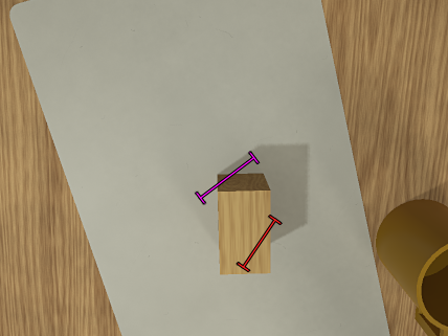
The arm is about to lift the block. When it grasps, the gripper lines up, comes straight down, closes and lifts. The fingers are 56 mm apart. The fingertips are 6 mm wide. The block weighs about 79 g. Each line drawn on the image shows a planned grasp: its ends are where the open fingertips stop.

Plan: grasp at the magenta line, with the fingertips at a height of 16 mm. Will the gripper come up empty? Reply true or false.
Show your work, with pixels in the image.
Open fingertips: (200, 197) and (253, 157)
Way in: clear.
The fingers overlap it by 31 mm from their tips.
They meet a corner or a slope.
That's too steep for friction to hold.
Answer: true
